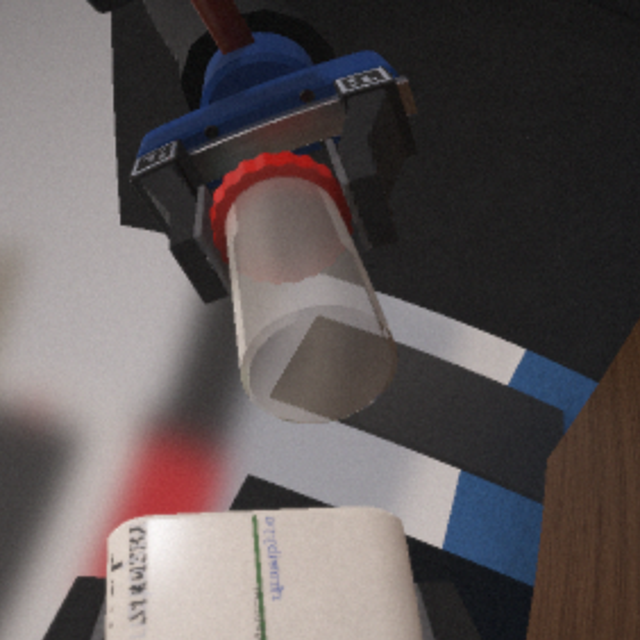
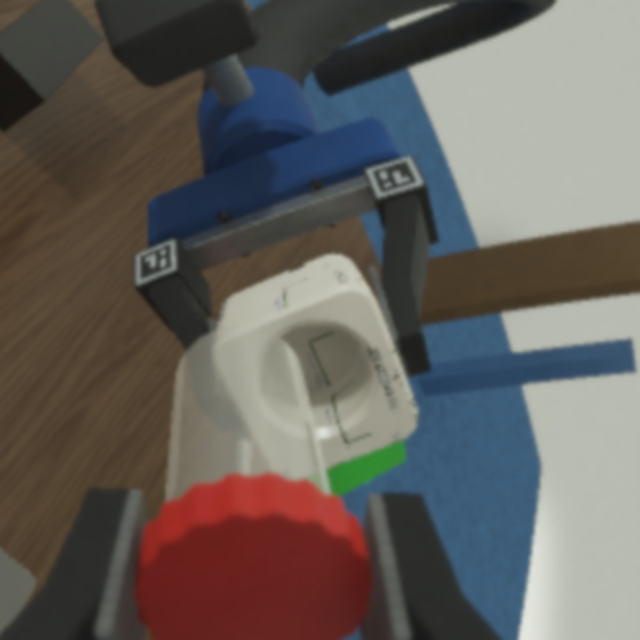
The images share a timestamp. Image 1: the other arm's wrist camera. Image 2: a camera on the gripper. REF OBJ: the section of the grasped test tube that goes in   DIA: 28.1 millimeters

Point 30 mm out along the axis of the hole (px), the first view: (241, 423)
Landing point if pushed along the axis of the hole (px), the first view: (343, 512)

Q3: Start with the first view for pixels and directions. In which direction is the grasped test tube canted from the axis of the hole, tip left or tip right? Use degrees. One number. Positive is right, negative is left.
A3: +2

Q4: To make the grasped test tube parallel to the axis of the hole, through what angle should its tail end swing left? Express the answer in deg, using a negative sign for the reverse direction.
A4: -2
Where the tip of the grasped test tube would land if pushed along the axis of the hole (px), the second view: (242, 341)
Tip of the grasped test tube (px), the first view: (321, 373)
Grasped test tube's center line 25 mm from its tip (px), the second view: (243, 446)
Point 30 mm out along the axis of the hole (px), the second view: (326, 432)
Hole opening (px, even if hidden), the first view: (251, 562)
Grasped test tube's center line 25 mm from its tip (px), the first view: (301, 293)

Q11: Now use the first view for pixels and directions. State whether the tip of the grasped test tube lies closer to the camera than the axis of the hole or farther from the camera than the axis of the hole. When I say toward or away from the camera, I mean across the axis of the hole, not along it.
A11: Closer

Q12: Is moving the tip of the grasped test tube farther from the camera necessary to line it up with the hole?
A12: Yes
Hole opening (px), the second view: (316, 381)
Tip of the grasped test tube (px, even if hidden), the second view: (239, 381)

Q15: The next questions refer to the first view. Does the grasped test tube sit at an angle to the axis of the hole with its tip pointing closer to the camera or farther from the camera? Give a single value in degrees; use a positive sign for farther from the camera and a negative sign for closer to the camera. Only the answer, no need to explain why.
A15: -8

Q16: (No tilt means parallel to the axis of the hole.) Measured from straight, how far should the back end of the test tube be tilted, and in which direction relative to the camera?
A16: 8°, toward the camera

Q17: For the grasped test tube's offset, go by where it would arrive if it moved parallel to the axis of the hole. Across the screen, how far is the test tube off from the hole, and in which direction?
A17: 15.9 mm to the right

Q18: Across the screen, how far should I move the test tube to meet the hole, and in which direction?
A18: 15.9 mm to the left
